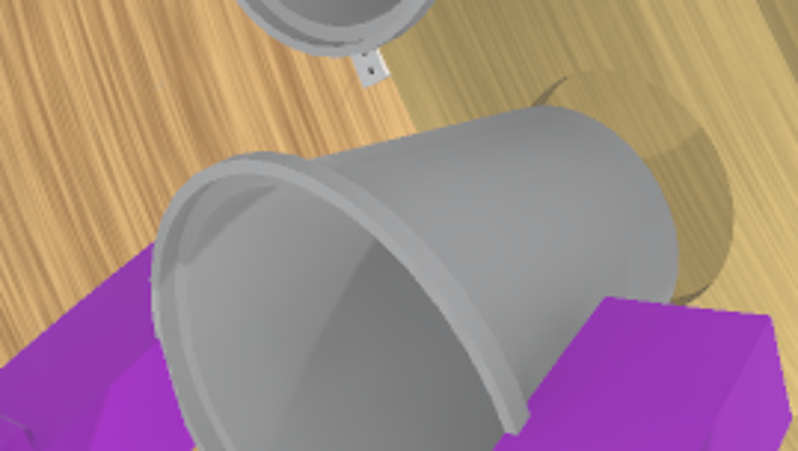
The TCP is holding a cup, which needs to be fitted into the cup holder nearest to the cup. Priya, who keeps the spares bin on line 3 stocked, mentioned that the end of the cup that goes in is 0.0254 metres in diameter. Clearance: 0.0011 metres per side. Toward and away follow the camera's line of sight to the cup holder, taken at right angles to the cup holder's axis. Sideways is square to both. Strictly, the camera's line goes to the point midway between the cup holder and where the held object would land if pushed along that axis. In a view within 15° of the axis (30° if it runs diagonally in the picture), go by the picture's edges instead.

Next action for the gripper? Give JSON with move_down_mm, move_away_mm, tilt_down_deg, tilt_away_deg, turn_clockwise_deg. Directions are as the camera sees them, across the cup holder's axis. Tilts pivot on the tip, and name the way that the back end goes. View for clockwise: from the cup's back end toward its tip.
{"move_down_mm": 0.3, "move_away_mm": 0.2, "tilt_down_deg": 0, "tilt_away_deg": 0, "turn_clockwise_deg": 0}
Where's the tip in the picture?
(566, 230)
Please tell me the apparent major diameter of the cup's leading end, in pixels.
258
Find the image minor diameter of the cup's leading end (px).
192
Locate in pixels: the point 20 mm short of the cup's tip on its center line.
(455, 311)
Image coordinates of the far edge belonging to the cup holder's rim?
(541, 251)
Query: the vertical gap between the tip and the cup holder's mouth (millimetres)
11.6
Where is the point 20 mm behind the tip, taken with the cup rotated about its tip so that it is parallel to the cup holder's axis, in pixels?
(456, 311)
